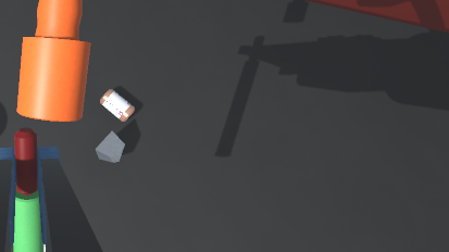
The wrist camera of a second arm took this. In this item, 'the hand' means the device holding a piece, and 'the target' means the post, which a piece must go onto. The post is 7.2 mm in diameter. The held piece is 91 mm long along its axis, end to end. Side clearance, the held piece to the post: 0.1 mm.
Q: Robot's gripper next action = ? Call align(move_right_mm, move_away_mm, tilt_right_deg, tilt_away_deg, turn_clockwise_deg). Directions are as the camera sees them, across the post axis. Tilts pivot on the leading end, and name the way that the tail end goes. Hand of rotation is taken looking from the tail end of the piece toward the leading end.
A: align(-6.3, 25.3, -6, -8, 0)
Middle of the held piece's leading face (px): (49, 115)
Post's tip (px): (25, 129)
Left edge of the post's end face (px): (18, 130)
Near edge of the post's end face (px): (25, 132)
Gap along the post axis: 13.1 mm
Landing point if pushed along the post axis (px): (49, 166)
